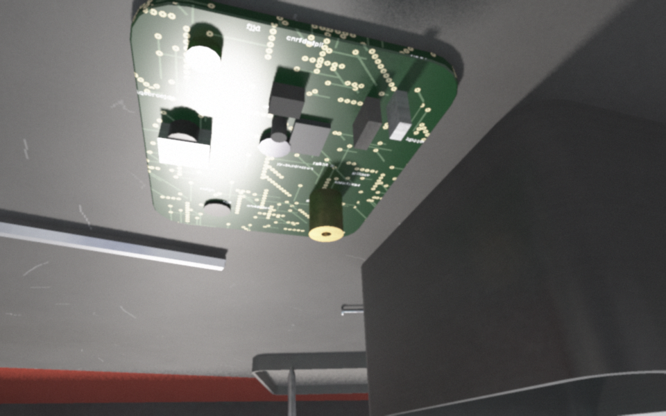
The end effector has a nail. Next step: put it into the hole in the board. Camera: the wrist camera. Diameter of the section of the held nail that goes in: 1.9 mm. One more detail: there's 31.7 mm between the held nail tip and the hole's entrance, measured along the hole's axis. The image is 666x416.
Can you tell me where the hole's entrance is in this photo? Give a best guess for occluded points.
(326,234)
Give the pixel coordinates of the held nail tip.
(291,363)
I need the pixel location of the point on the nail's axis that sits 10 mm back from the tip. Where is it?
(291,406)
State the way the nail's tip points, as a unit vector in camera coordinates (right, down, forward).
[-0.04, -0.89, 0.45]
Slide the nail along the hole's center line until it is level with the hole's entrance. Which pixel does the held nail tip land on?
(294,251)
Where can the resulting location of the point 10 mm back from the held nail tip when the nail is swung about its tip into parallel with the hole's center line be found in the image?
(290,406)
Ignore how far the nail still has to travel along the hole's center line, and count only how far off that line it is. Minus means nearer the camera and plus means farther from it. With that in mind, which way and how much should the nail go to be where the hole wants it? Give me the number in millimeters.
-11.7 mm
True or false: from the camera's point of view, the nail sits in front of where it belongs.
False
